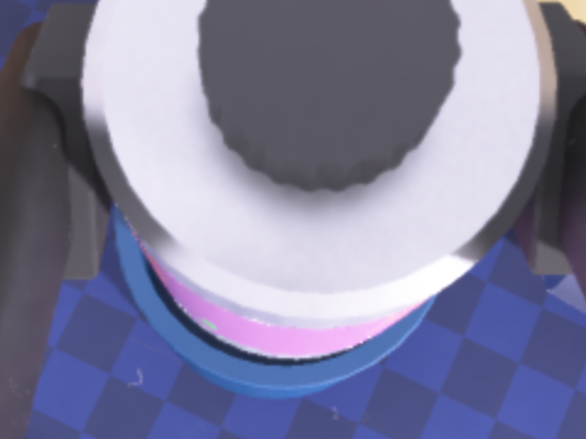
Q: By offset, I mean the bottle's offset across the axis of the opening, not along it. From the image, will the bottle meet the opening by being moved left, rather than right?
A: Yes
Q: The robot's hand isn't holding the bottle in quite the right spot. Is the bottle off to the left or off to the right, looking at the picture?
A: It's off to the right.
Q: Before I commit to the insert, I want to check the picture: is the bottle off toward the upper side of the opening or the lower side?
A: It's off toward the lower side in the picture.
